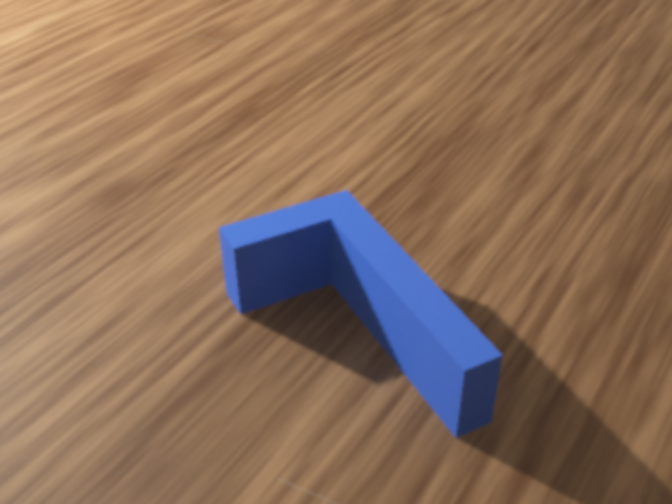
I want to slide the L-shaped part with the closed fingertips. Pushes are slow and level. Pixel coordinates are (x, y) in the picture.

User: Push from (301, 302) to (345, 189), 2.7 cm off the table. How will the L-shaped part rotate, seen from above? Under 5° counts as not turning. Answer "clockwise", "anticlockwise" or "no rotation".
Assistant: clockwise
